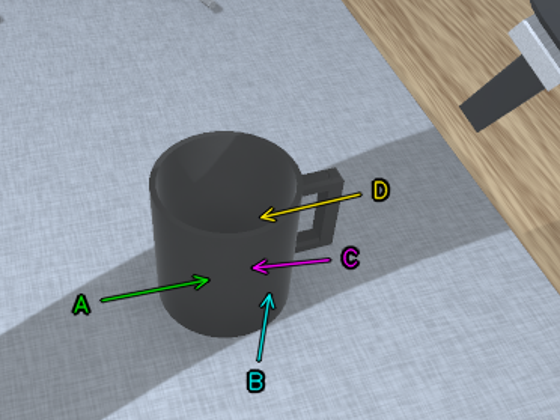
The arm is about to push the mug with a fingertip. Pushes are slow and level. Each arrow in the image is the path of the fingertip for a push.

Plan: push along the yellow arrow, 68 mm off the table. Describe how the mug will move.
It slides, and turns clockwise by about 15° (seen from above).

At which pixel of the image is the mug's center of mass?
(234, 241)

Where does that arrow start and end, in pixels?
From (359, 194) to (261, 217)
